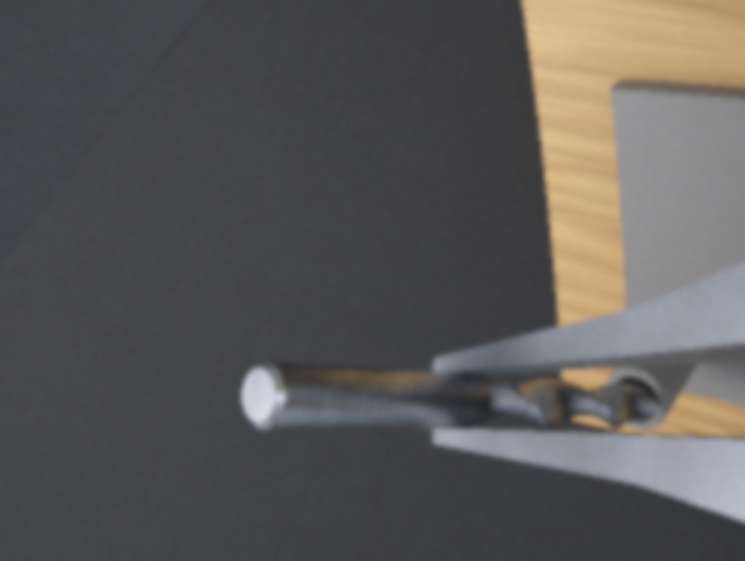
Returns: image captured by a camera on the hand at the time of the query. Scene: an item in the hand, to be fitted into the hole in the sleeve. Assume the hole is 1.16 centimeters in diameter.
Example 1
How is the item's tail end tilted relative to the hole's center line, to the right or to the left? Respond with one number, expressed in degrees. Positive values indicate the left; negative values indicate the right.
26
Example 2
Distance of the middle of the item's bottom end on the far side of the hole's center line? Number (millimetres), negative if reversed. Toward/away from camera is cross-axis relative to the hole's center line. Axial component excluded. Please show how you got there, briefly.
Leading end at [643, 407], hole at [635, 399]
Gap along the axis ≈ 3.3 mm
Pushed straight in, it lands at [649, 399]
Its miss has a component of 8.3 px nearer to the camera
Scale that way ≈ 3.65 px/mm
Offset = 8.3 / 3.65 = 2.3 mm
Answer: -2.3
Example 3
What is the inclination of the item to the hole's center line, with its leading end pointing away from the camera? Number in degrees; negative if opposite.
21
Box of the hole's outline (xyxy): [611, 376, 660, 422]
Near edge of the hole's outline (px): [647, 382]
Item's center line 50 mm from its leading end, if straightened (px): [540, 557]
